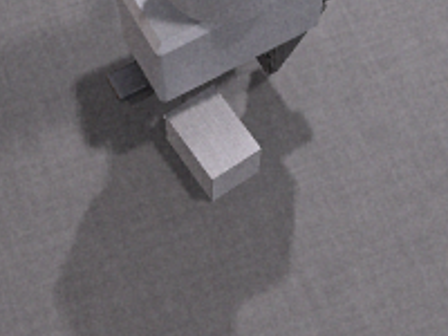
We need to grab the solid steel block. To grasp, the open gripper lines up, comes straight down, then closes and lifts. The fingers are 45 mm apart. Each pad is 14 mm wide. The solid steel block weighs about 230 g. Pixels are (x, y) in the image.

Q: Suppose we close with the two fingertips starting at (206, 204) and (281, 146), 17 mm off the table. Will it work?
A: Yes.
